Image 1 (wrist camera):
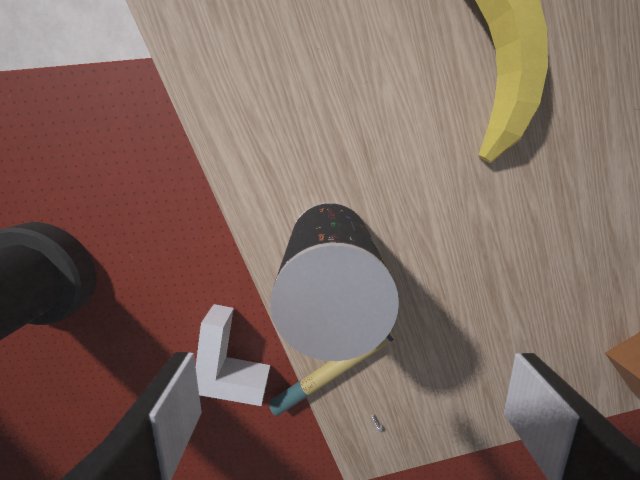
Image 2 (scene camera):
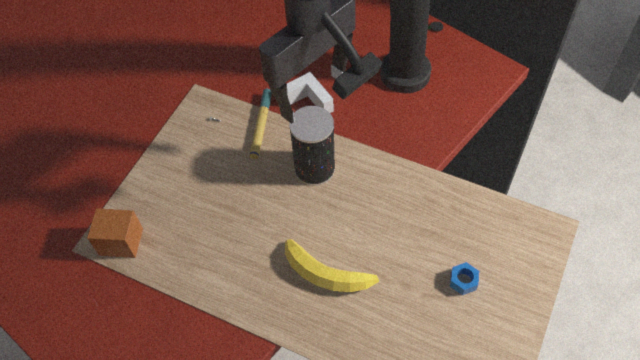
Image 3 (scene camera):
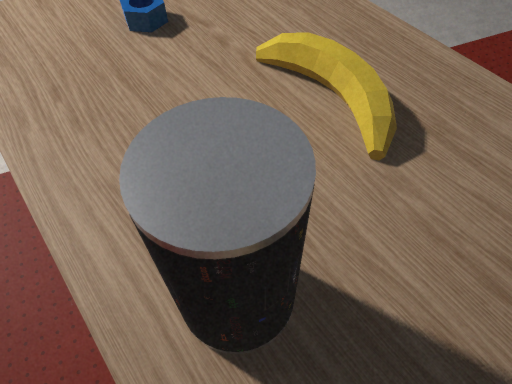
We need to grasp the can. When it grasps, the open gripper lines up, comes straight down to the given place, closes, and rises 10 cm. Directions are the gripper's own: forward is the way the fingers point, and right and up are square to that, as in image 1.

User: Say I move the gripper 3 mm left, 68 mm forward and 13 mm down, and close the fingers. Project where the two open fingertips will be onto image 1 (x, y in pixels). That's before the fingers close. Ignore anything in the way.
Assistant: (243, 310) and (425, 311)

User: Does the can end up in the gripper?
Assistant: No.

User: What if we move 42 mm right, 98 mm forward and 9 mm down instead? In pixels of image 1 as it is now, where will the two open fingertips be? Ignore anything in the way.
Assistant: (329, 279) and (486, 279)

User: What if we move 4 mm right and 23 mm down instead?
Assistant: (218, 443) and (510, 444)
